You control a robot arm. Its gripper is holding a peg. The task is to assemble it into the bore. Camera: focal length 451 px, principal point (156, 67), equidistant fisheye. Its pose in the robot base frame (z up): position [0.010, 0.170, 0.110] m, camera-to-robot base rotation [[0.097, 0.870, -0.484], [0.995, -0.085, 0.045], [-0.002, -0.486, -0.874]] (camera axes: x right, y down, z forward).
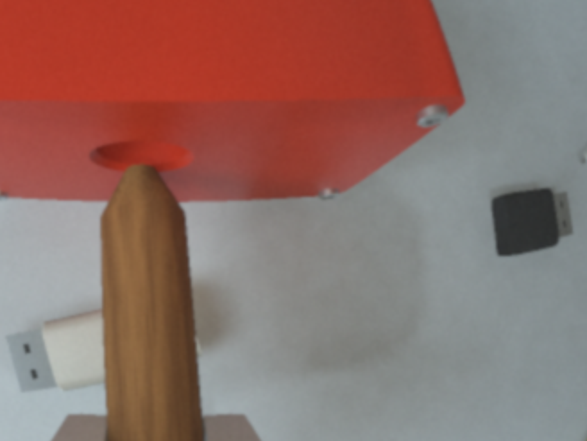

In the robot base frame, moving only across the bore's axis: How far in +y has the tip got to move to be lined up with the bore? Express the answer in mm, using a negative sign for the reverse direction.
0.3

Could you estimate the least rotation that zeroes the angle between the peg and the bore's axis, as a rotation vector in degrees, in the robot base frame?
[1, 7, -3]

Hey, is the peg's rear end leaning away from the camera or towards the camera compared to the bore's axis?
Towards

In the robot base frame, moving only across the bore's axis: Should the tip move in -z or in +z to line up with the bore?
+z

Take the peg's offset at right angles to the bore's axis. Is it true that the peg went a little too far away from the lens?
Yes

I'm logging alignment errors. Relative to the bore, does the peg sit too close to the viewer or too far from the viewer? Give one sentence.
It sits too far from the viewer.

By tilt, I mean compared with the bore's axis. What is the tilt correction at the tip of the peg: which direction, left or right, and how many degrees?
Right, 3°

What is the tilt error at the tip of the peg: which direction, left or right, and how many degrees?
Left, 3°

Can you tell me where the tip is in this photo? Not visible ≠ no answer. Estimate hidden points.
(140, 170)

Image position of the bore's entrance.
(141, 158)

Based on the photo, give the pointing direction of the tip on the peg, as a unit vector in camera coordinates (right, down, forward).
[-0.06, -0.81, 0.58]

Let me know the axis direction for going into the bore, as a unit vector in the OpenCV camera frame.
[0.00, -0.87, 0.49]

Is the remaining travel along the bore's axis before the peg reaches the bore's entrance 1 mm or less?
Yes

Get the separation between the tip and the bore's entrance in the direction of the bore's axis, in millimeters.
0.5

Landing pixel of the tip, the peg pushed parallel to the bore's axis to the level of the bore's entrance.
(140, 167)
